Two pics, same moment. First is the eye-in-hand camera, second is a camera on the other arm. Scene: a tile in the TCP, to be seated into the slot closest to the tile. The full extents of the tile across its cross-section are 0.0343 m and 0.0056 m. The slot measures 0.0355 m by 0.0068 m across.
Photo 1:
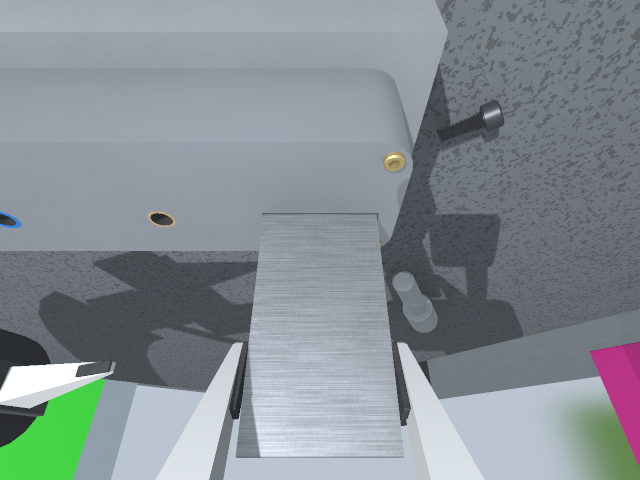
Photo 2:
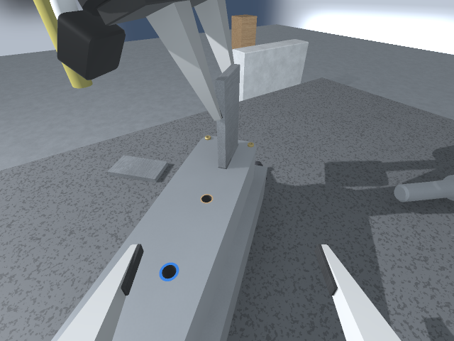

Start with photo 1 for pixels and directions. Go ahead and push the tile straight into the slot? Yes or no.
Yes. It's lined up and straight, so slide it straight in.
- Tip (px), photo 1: (319, 219)
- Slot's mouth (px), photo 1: (320, 219)
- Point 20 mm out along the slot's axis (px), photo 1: (320, 276)
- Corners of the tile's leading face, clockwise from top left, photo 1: (263, 213), (376, 213), (373, 224), (265, 224)
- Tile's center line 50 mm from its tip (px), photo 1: (320, 393)
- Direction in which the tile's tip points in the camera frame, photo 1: [0.00, -0.84, 0.55]
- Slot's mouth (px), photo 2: (229, 154)
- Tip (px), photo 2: (228, 154)
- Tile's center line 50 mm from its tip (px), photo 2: (228, 91)
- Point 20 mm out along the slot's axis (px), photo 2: (229, 132)
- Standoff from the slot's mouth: 0.02 cm
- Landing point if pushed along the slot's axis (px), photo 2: (228, 155)
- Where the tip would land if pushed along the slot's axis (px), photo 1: (319, 218)
